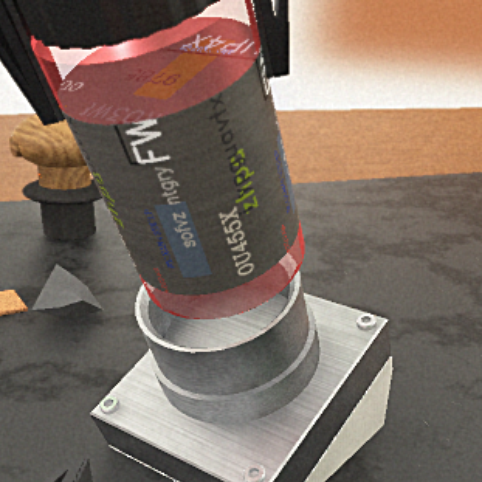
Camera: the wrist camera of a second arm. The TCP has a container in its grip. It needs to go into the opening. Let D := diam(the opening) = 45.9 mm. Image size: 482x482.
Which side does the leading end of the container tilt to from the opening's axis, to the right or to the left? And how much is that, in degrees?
2 degrees right
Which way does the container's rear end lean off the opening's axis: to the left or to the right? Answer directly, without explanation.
left
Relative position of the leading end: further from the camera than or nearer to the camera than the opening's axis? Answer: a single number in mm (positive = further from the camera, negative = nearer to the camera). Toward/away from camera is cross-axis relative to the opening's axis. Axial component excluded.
-21.5
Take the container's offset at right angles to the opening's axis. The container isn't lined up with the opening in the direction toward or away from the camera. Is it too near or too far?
Too near
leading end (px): [225, 265]
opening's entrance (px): [216, 289]
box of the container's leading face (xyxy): [154, 218, 298, 319]
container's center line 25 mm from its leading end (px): [198, 186]
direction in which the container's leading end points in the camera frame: [0.20, 0.64, 0.74]
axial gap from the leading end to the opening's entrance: 24.9 mm
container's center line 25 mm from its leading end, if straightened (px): [201, 185]
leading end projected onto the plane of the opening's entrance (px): [245, 330]
